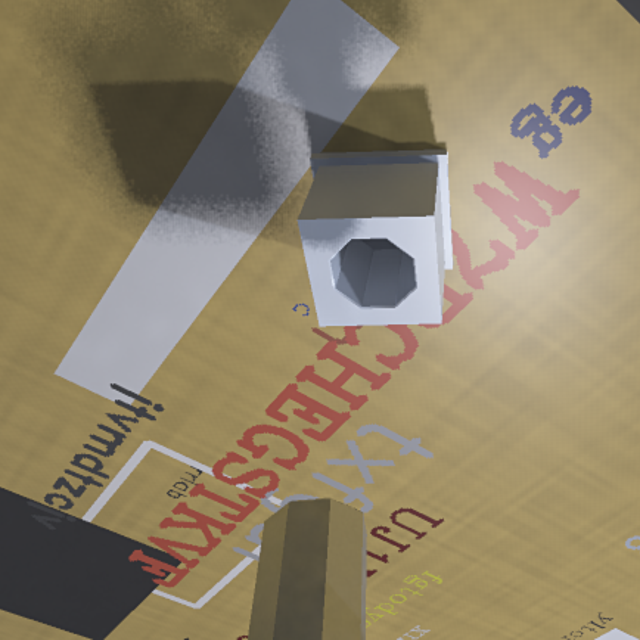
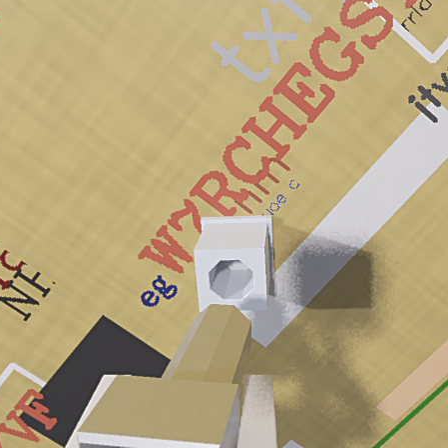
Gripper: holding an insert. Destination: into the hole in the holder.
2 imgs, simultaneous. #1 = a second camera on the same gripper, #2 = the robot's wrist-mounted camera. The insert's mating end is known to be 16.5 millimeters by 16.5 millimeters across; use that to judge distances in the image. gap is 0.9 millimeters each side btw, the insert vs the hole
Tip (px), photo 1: (317, 523)
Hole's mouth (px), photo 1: (373, 274)
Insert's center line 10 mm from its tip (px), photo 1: (312, 579)
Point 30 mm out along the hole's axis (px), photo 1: (354, 366)
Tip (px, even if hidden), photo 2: (223, 329)
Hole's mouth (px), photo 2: (231, 280)
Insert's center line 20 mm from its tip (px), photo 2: (202, 378)
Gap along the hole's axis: 53 mm
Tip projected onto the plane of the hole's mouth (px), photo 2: (242, 244)
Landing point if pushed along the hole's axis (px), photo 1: (357, 331)
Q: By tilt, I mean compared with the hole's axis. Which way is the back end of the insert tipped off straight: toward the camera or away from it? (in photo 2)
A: The back end is tipped toward the camera.
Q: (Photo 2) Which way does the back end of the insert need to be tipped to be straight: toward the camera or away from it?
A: The back end needs to be tipped away from the camera.
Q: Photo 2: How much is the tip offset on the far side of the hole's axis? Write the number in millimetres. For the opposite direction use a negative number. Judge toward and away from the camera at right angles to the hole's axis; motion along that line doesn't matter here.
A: -17
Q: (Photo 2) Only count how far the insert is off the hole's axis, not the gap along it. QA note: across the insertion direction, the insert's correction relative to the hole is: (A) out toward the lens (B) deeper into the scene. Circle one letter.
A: B
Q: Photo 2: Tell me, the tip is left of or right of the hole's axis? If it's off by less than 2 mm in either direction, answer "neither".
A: neither
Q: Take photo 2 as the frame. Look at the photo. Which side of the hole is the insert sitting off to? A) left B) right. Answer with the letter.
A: B
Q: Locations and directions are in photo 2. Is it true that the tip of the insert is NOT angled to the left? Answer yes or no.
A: yes
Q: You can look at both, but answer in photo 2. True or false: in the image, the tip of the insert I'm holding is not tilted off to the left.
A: True
